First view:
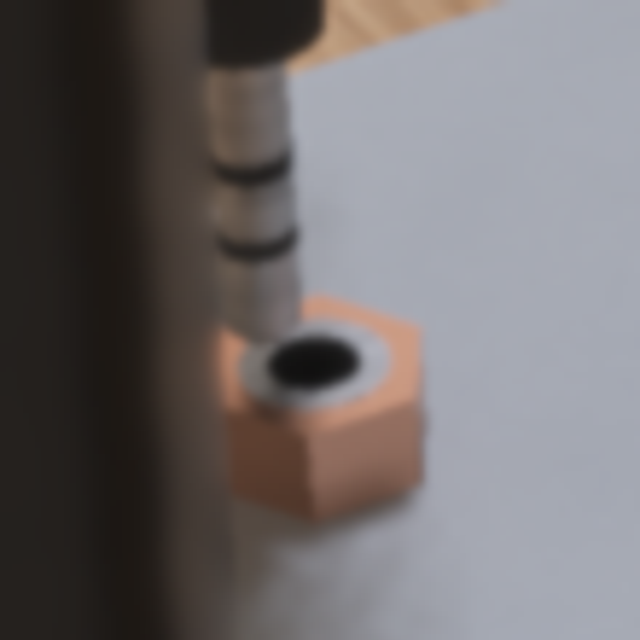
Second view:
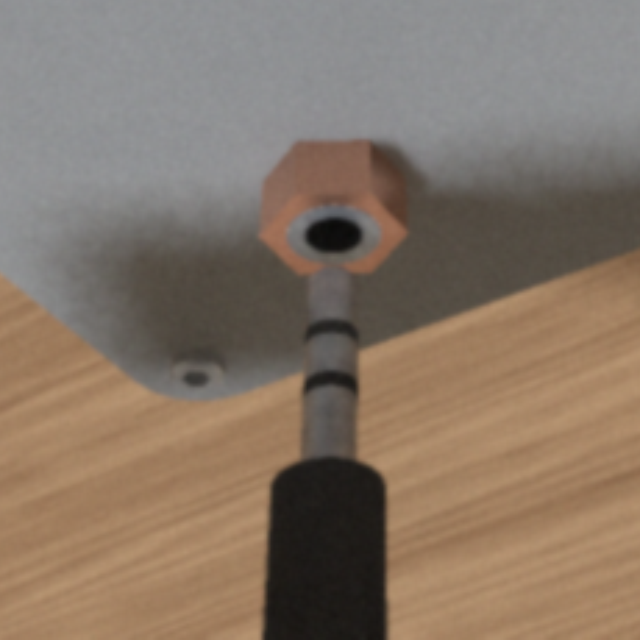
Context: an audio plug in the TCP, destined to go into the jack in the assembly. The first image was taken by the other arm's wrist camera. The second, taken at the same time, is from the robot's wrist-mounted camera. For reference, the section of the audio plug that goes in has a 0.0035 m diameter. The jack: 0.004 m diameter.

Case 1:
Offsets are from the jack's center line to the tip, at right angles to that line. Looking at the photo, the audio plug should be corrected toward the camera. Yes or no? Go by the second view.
Yes
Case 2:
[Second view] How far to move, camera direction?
2.0 mm toward the camera.
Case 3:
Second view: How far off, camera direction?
2.0 mm too far from the camera.
